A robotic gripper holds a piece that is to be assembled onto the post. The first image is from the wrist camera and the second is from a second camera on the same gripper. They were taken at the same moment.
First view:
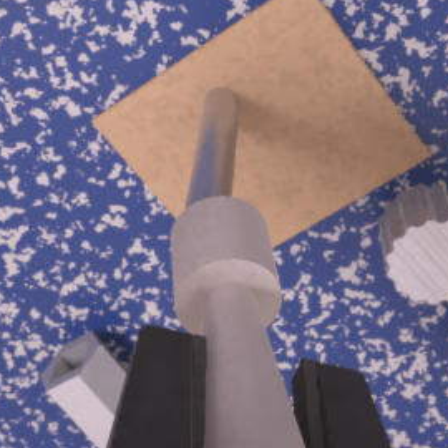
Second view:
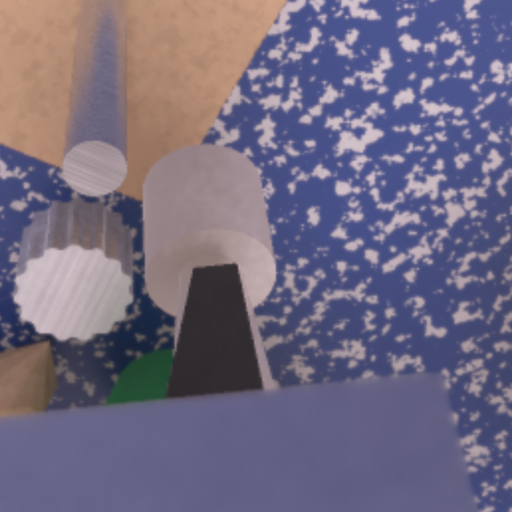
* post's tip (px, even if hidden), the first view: [199, 270]
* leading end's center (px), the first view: [219, 235]
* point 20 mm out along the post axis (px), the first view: [188, 357]
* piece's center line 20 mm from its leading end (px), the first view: [233, 335]
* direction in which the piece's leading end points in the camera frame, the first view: [-0.10, -0.46, 0.88]
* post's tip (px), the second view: [94, 168]
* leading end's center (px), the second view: [202, 188]
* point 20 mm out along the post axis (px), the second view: [89, 266]
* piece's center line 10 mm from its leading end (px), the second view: [208, 249]
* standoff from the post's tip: 9 mm
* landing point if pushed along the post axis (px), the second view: [197, 150]
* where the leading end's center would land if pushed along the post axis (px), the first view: [222, 202]
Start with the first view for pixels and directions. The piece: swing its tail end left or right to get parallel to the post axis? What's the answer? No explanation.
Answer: left
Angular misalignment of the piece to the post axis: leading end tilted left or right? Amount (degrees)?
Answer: 9 deg left
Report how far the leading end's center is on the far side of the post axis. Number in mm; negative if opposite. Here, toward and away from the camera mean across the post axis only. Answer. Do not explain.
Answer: -13
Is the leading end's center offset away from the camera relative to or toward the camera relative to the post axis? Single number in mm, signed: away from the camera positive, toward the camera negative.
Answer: -13
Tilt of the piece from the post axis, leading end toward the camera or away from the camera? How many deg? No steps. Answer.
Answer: 3 deg toward
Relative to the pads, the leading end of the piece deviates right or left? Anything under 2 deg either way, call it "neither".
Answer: left
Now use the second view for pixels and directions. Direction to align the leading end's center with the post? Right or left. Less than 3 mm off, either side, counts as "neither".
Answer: left
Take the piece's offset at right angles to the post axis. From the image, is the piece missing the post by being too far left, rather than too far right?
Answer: No
